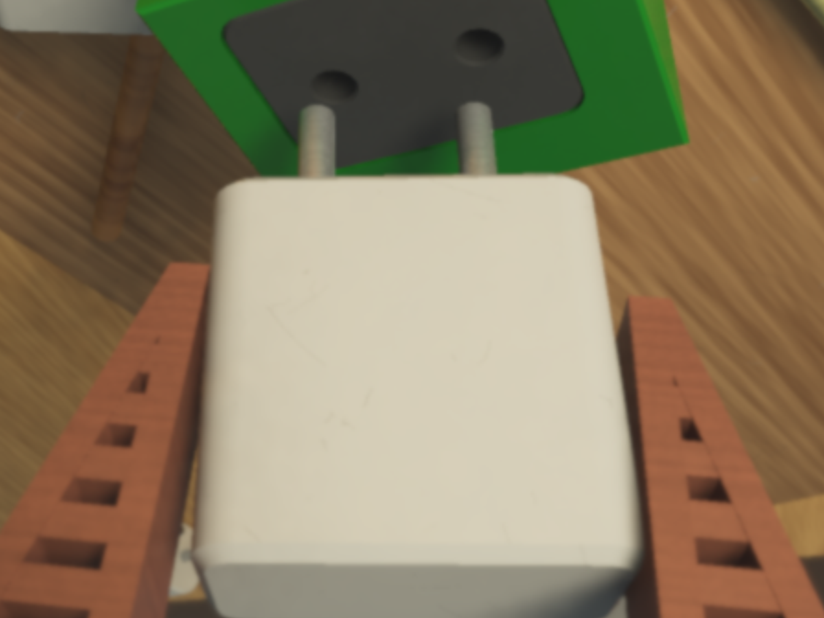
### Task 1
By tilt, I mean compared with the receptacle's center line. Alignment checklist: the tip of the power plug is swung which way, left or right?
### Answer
left
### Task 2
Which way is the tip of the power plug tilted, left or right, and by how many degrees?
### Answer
Left, 3 degrees
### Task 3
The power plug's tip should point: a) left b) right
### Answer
b
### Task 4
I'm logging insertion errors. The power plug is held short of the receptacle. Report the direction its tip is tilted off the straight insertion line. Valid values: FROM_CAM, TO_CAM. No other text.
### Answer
TO_CAM
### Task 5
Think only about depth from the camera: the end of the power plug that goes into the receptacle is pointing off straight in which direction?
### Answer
Toward the camera
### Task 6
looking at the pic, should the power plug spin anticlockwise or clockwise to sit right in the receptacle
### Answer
anticlockwise
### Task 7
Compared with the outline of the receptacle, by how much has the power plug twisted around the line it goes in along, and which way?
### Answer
Clockwise, 23°.
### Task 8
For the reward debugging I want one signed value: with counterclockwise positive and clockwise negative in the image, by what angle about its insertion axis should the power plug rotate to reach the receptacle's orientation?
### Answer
23°
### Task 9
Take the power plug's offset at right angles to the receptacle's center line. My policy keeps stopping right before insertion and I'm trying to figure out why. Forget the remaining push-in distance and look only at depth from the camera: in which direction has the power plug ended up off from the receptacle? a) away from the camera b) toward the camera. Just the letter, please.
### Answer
a
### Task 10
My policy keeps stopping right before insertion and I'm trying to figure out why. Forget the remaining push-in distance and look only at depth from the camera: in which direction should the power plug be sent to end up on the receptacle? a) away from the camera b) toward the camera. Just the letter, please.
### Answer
b
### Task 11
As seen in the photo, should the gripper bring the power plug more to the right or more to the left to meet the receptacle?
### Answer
It should bring it more to the right.
